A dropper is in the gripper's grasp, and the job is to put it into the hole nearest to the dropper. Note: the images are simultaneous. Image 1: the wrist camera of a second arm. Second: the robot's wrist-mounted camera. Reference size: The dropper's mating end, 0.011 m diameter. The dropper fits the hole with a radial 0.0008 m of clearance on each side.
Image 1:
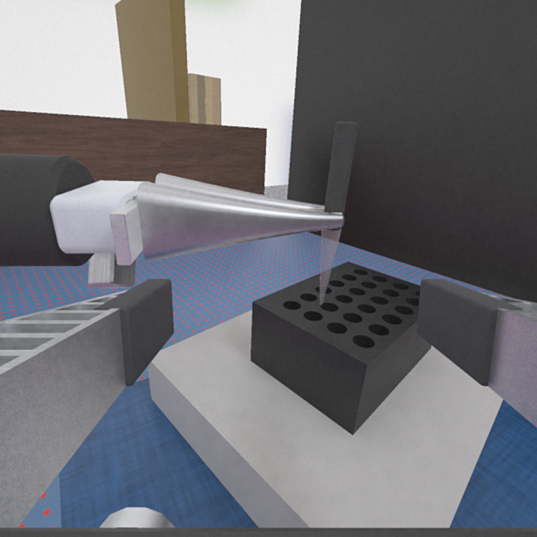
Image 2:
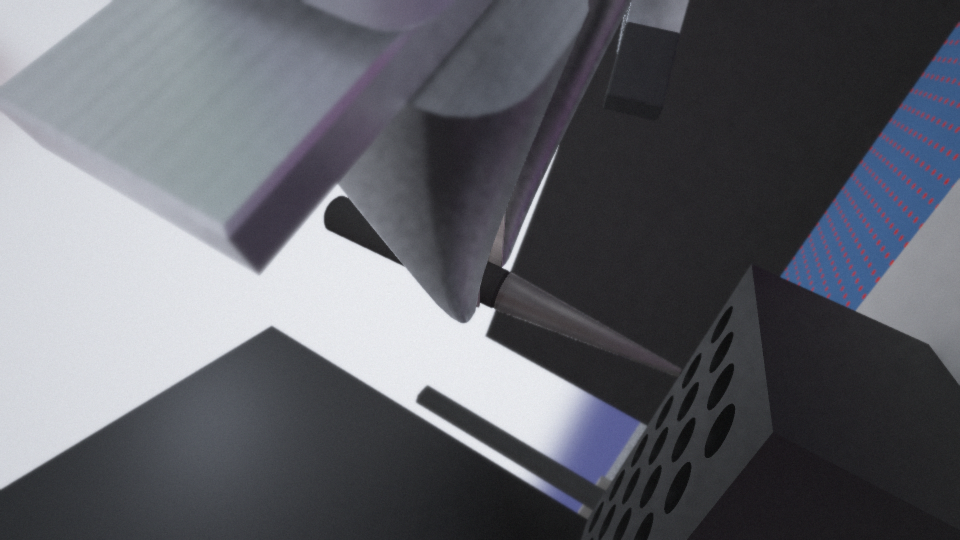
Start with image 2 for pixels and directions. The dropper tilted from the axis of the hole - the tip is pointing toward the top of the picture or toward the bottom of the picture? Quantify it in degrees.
3° up

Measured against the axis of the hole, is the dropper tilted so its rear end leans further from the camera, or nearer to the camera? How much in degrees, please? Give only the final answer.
1° further

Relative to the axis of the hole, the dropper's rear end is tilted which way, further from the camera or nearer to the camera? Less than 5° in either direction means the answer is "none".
none

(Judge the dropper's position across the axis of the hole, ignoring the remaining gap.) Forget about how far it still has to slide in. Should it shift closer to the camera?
Yes

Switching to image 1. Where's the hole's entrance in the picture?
[313, 316]

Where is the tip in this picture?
[320, 303]

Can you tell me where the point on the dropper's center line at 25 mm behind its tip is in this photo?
[326, 267]

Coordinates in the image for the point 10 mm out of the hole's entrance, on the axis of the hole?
[314, 302]

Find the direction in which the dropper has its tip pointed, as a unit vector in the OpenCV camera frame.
[-0.07, 0.94, 0.35]

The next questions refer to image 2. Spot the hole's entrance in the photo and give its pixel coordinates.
[720, 386]

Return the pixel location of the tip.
[679, 373]

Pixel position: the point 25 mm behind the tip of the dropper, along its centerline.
[585, 329]

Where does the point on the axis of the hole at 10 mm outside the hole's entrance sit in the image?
[680, 365]

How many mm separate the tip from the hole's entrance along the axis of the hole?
8.8 mm

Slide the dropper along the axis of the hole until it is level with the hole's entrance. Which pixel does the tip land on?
[713, 390]

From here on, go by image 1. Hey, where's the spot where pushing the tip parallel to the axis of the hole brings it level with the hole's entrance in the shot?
[319, 315]
